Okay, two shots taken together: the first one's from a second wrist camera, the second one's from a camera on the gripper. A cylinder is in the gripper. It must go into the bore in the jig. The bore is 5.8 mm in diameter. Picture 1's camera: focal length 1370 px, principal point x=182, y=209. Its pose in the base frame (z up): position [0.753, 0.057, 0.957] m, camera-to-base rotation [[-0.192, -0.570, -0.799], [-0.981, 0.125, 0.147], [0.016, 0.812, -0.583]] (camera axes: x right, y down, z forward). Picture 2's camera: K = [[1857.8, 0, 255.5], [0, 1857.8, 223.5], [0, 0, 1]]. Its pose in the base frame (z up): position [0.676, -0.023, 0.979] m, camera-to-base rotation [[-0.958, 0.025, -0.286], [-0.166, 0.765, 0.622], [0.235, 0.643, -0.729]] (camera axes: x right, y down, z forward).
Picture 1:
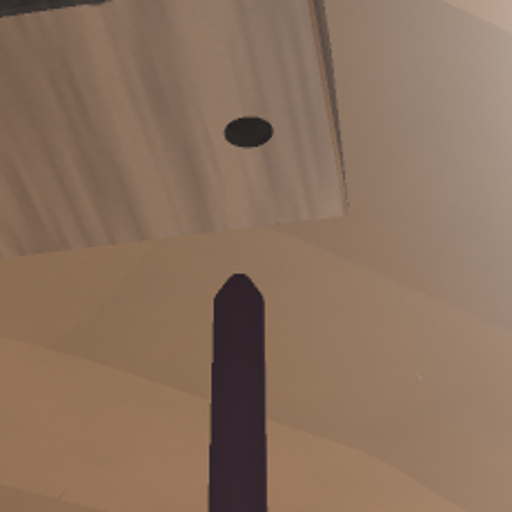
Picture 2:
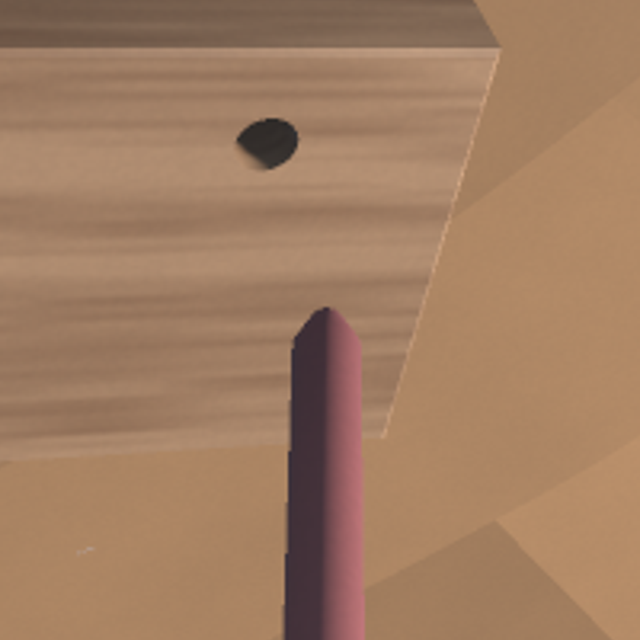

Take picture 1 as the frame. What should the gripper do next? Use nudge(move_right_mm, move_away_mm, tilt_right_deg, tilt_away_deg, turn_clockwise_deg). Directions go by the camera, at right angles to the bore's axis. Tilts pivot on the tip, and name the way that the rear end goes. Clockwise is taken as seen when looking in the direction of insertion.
nudge(1.9, -0.6, 2, 16, 0)
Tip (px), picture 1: x=239, y=282
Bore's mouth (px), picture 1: x=248, y=132
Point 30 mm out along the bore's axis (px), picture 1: x=261, y=358
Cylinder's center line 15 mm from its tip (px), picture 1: x=238, y=382
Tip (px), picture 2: x=326, y=320
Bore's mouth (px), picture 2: x=266, y=145
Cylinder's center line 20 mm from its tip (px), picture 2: x=325, y=506
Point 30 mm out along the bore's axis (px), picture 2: x=361, y=389
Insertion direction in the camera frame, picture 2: [-0.23, -0.64, 0.73]
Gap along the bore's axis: 20.2 mm
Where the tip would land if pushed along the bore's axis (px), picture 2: x=266, y=162
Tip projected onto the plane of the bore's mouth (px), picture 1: x=232, y=136
